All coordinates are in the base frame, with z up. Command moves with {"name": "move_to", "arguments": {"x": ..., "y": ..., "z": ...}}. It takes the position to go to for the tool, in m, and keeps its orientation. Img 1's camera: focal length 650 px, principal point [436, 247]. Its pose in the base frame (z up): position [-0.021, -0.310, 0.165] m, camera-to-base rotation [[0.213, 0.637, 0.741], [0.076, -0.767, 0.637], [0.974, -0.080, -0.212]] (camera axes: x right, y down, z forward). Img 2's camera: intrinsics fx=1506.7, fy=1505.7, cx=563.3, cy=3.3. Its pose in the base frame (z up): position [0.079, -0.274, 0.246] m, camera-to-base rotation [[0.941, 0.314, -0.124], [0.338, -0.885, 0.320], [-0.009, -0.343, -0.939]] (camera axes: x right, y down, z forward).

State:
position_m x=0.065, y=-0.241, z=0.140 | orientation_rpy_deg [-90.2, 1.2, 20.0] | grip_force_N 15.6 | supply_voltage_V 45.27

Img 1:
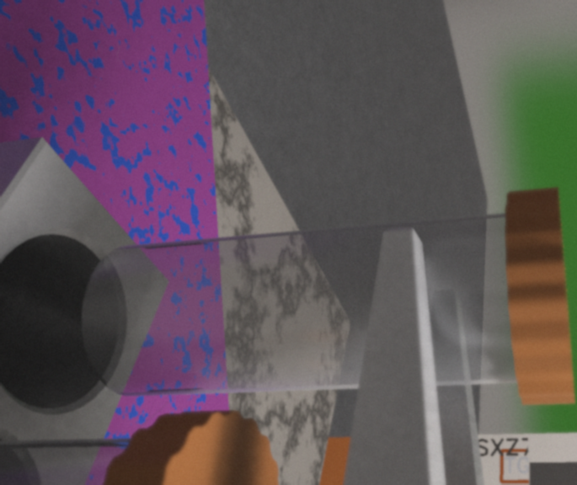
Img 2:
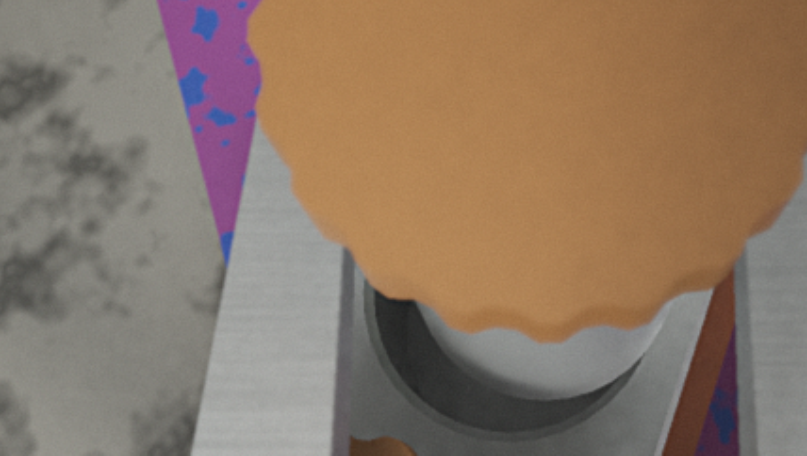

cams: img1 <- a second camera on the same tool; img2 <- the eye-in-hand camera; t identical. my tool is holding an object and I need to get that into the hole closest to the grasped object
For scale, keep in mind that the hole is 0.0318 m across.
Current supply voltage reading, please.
45.27 V
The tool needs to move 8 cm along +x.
{"name": "move_to", "arguments": {"x": 0.145, "y": -0.241, "z": 0.140}}
